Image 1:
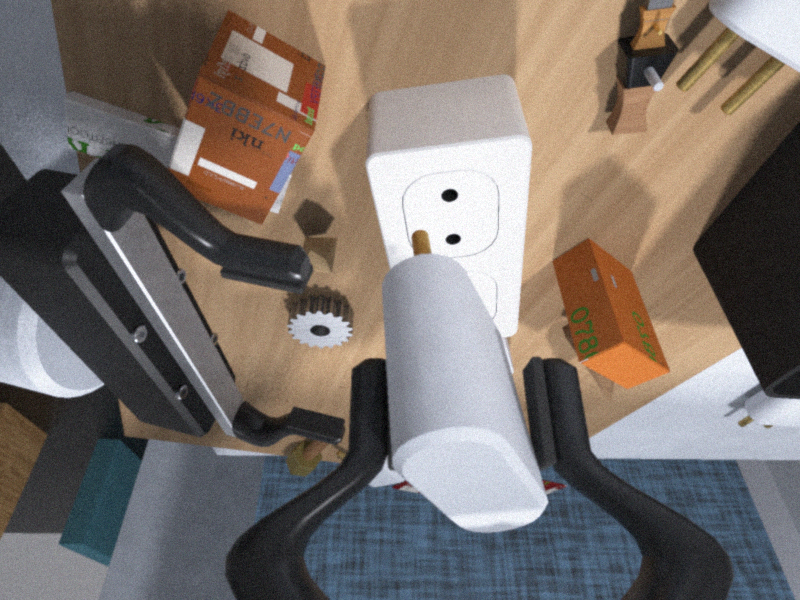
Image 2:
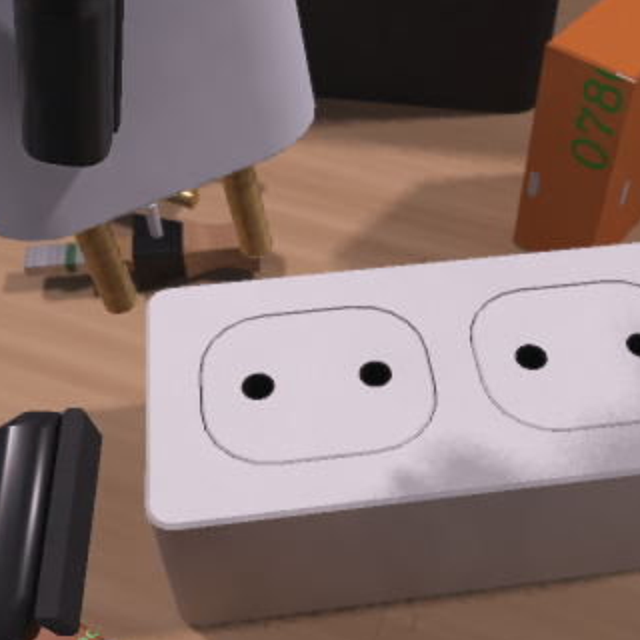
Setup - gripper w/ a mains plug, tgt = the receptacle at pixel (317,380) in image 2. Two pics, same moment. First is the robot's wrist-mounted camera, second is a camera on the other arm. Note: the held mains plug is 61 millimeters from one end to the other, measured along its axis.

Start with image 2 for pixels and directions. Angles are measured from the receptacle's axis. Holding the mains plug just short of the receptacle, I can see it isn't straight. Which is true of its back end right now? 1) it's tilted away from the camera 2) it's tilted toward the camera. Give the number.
1
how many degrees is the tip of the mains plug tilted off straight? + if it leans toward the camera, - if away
+5°
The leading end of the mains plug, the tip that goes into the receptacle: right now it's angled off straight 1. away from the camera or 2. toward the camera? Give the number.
2
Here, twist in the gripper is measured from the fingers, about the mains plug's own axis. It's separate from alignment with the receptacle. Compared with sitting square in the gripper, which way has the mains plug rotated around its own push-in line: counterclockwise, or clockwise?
It has rotated counterclockwise, by 27 degrees.
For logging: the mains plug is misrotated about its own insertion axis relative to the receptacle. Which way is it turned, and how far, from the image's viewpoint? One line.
counterclockwise 18 degrees
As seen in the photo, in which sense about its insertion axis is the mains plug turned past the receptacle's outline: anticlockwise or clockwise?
anticlockwise
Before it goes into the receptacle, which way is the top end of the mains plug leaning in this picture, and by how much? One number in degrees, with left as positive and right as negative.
7°
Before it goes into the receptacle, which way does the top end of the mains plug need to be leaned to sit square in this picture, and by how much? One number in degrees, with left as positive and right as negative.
-7°
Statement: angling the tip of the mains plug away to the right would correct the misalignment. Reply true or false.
false
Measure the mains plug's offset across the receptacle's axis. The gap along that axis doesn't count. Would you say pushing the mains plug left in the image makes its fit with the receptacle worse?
Yes
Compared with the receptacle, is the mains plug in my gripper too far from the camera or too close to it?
It's too close to the camera.
